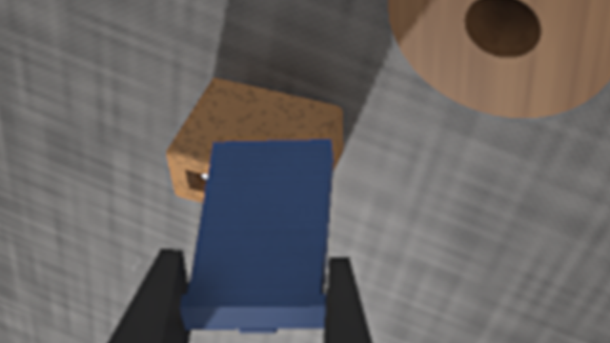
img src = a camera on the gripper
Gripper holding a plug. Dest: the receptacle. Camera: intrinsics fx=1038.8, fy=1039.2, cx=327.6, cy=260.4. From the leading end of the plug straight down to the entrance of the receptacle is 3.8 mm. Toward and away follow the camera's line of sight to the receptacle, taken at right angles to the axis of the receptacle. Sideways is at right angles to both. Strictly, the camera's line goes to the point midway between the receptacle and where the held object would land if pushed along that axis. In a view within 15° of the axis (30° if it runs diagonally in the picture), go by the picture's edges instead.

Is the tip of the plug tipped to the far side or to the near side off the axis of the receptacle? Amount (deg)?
Far side, 7°
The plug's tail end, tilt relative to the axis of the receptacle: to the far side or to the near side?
Near side
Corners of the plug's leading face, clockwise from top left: [213, 140], [331, 137], [334, 159], [218, 161]
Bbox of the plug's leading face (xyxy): [213, 137, 334, 161]
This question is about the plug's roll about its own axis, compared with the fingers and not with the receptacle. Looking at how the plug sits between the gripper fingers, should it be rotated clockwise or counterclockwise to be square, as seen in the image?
Clockwise
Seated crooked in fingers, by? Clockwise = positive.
-6°
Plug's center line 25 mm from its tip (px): [257, 289]
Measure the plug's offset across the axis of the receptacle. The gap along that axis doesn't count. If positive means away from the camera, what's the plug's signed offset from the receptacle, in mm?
-18.9 mm
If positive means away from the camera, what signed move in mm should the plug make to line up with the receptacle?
+18.9 mm
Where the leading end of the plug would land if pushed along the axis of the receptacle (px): [283, 132]
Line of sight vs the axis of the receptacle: 54°
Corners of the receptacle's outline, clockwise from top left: [184, 168], [284, 194], [286, 214], [188, 188]
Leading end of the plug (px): [274, 149]
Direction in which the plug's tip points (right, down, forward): [0.05, -0.79, 0.61]
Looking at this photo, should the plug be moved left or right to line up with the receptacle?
It should be moved left.
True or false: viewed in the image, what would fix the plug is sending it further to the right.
False
